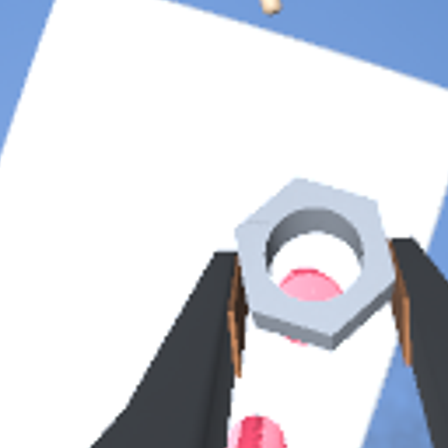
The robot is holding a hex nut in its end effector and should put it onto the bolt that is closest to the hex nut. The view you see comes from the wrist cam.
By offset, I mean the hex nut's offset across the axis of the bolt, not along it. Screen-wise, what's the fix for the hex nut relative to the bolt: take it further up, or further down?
Take it further down on the screen.
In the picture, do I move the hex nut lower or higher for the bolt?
Move it lower in the picture.
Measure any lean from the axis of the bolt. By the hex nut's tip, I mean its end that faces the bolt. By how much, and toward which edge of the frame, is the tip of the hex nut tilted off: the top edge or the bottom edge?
18° toward the bottom edge
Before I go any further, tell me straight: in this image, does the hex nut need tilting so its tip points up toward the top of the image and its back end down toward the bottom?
Yes
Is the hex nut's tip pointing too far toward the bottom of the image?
Yes
